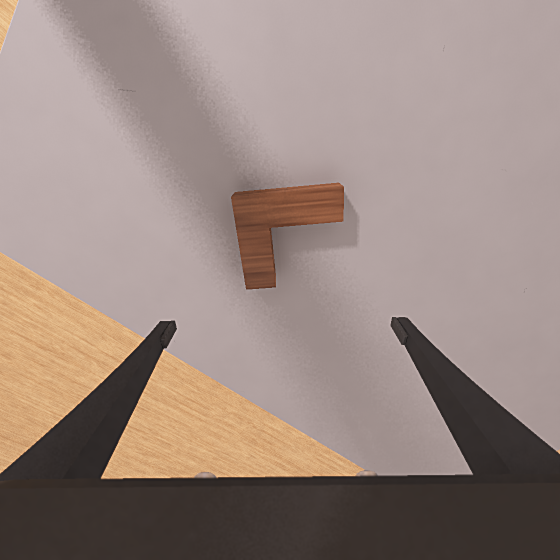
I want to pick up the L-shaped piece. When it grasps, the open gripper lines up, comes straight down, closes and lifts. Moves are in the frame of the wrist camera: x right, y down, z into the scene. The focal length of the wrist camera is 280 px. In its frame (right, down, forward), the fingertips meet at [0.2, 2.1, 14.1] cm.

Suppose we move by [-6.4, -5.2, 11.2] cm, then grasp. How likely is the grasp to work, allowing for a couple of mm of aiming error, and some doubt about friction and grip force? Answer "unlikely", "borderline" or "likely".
borderline

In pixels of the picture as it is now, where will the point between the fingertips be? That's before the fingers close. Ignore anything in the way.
[211, 246]

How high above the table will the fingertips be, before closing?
1.5 cm
